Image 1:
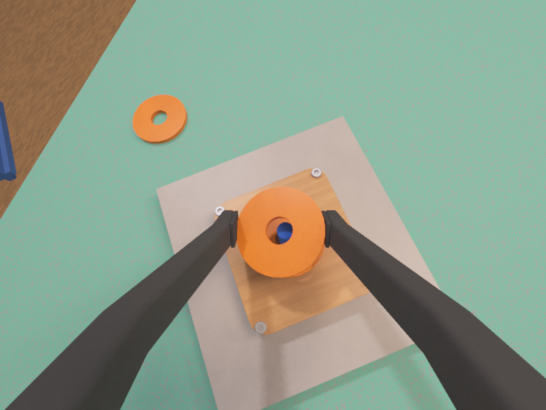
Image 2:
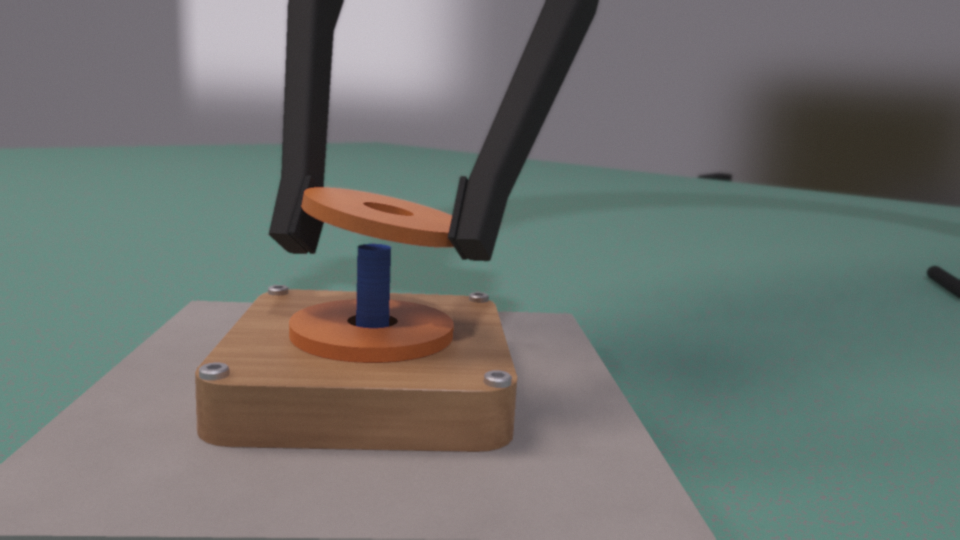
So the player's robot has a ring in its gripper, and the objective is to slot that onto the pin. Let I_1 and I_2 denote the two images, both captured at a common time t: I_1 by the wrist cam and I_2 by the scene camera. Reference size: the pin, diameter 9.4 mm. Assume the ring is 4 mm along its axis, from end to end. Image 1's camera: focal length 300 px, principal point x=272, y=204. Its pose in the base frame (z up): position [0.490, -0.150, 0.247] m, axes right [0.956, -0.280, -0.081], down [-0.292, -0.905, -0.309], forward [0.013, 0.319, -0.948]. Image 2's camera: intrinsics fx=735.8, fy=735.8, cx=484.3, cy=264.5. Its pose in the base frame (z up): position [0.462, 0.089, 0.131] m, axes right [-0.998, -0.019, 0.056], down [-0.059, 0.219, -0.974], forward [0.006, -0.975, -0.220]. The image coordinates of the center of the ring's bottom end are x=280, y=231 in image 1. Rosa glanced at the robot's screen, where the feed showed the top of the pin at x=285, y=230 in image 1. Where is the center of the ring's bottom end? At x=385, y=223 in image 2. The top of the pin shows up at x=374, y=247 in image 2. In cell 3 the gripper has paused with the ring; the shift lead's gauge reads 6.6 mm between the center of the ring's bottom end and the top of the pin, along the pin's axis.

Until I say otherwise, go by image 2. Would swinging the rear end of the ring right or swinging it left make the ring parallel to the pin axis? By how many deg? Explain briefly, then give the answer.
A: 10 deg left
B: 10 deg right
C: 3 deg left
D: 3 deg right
Lower end at x=385, y=223
10 mm back along its center line: x=392, y=188
If it were straight, that would be at x=386, y=187
The difference has a component of 6.6 px right
At about 3.64 px/mm, that's 6.6 / 3.64 = 1.8 mm
Its rear end leans asin(1.8 / 10) = 10° that way, so its lower end points left
So: A
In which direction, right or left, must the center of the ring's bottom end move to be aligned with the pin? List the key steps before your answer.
Lower end at x=385, y=223, pin at x=374, y=247
Gap along the axis ≈ 6.6 mm
Pushed straight on, it lands at x=384, y=246
Its miss has a component of 10.3 px right
Scale that way ≈ 3.6 px/mm
Offset = 10.3 / 3.6 = 2.9 mm
So: left
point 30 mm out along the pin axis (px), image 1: x=282, y=215
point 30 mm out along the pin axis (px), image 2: x=376, y=138
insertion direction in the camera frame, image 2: [-0.06, 0.97, 0.22]
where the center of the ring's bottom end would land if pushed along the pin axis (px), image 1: x=281, y=234
